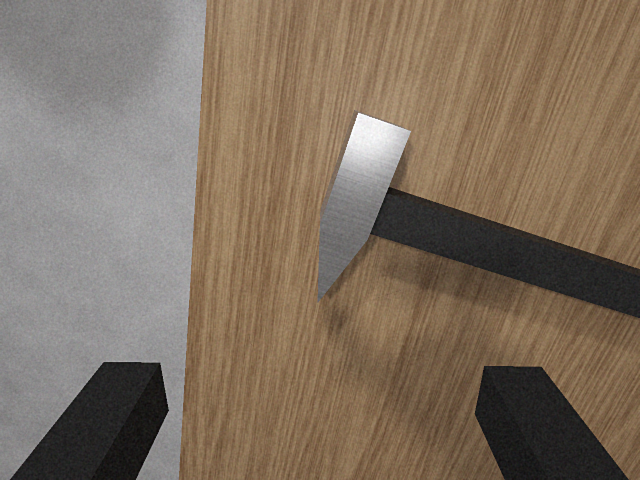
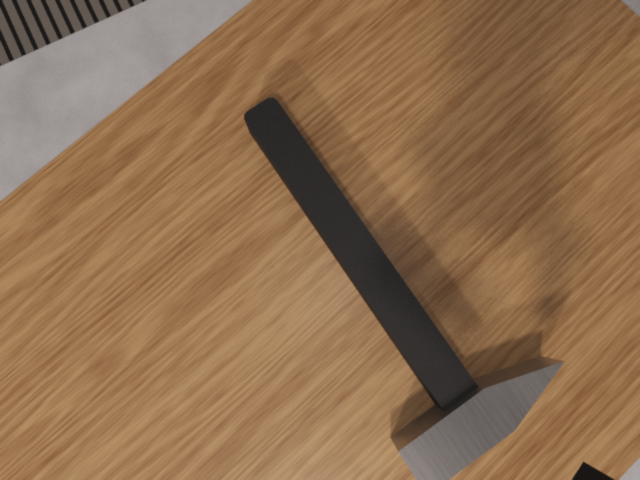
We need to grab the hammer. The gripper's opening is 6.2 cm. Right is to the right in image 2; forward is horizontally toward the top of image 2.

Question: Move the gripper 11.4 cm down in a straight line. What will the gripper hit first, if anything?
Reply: Nothing
